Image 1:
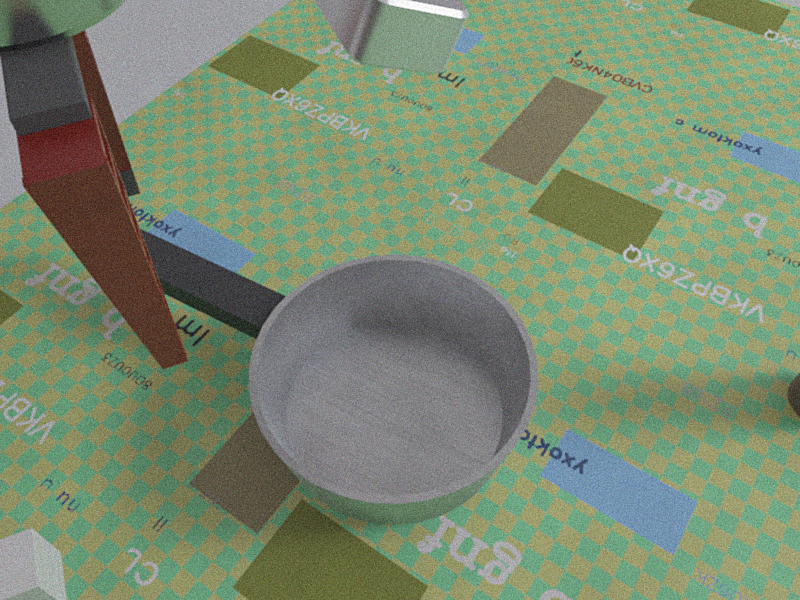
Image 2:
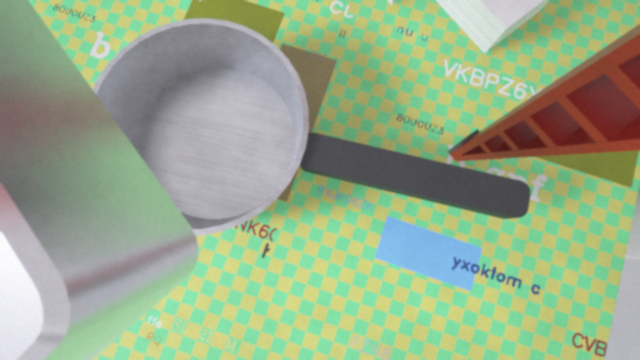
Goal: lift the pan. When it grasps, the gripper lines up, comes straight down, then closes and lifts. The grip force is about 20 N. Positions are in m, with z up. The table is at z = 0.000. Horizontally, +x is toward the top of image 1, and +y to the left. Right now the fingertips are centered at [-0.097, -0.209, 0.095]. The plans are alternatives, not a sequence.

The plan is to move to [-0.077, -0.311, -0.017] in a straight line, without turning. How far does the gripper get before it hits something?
About 0.124 m

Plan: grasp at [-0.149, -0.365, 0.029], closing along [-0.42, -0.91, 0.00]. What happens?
It swings in the fingers, since they grip too far from its center of mass.
